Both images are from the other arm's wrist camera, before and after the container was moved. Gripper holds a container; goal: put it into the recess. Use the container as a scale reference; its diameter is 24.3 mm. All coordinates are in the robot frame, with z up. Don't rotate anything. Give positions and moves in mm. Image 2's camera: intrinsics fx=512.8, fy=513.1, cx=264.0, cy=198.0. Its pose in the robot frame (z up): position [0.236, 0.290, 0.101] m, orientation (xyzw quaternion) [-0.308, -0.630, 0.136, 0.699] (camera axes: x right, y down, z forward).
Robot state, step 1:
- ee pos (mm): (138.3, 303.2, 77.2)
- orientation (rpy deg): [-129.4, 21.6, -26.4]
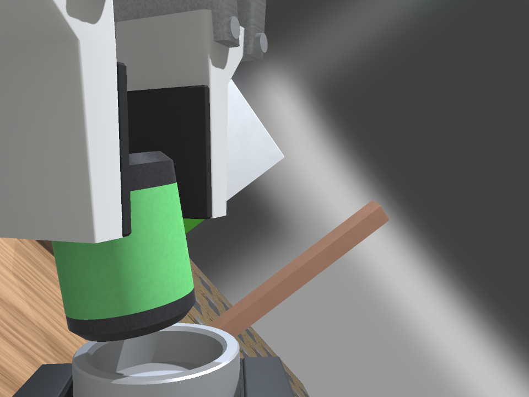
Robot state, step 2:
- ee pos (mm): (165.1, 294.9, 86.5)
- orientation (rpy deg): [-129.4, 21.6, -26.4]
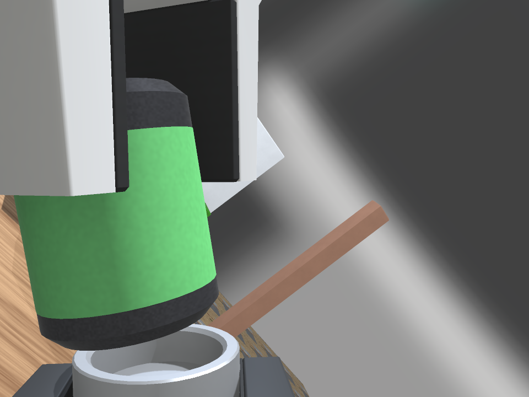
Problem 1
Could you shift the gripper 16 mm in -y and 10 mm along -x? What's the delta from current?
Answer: (-10.0, -16.0, 0.0)
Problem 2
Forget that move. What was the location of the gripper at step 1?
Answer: (138.3, 303.2, 77.2)
